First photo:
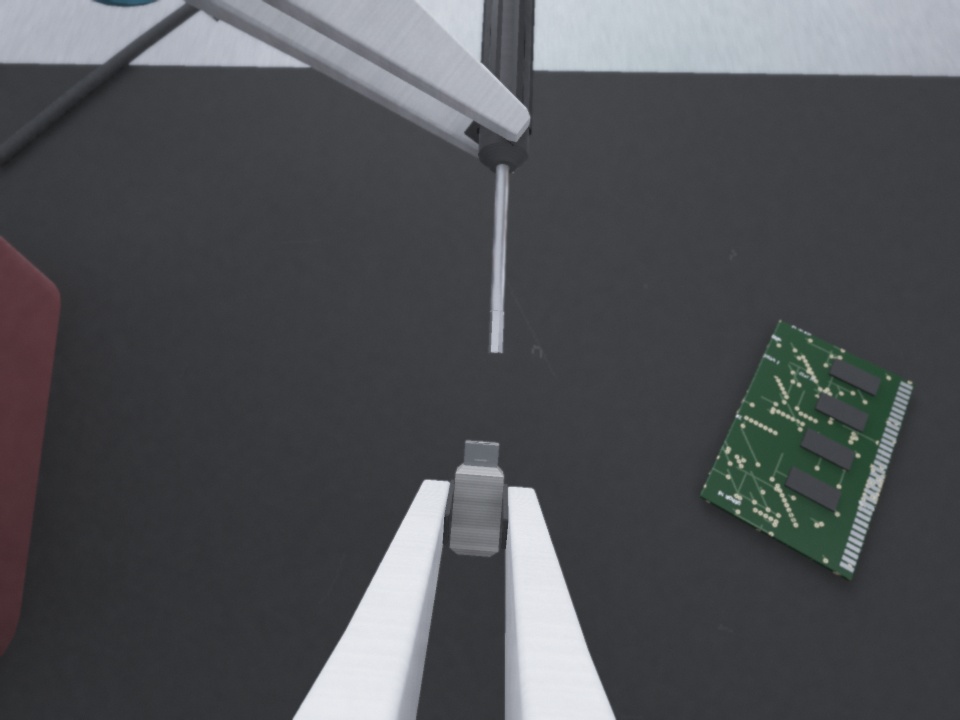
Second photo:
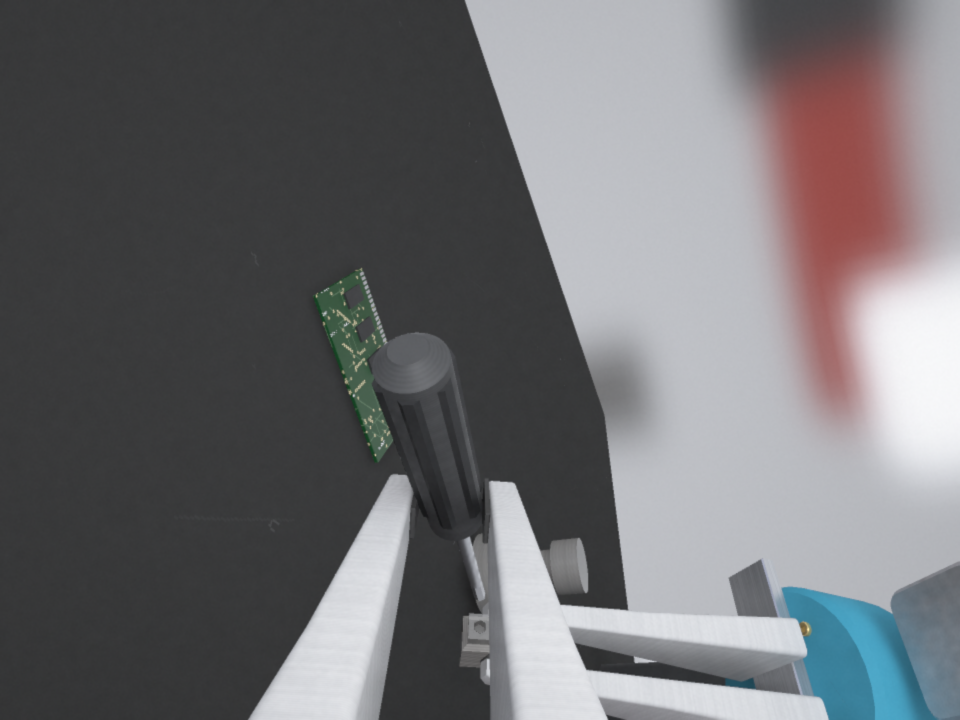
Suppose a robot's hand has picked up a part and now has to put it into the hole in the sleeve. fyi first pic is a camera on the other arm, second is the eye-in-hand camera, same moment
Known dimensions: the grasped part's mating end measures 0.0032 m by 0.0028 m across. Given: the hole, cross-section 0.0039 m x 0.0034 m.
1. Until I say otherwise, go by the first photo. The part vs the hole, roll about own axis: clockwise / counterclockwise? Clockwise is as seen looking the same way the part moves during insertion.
Clockwise
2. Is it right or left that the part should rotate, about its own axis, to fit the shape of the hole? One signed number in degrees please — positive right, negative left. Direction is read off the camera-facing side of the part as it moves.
10
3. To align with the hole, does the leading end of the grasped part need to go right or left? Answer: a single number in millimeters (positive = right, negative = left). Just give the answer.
-1
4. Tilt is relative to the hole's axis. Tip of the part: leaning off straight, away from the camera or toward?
Toward
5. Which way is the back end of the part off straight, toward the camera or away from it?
Away from the camera, by 10°.
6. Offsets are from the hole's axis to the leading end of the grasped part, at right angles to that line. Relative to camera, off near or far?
Far
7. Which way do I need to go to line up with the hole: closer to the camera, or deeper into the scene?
Closer to the camera.
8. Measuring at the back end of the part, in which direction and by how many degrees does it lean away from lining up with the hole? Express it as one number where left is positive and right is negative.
+2°
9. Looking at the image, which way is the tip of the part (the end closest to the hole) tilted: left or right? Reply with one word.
right
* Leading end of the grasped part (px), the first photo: (495, 354)
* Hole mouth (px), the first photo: (482, 442)
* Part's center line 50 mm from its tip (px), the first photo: (503, 157)
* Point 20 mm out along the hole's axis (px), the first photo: (489, 353)
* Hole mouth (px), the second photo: (479, 626)
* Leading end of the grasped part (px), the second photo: (479, 596)
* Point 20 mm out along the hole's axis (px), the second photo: (485, 601)
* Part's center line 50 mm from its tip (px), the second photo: (456, 514)
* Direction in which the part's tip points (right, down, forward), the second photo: [0.10, 0.65, 0.75]
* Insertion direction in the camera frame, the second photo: [-0.07, 0.67, 0.74]
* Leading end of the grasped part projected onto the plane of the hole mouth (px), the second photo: (475, 621)
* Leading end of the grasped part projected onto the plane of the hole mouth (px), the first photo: (488, 442)
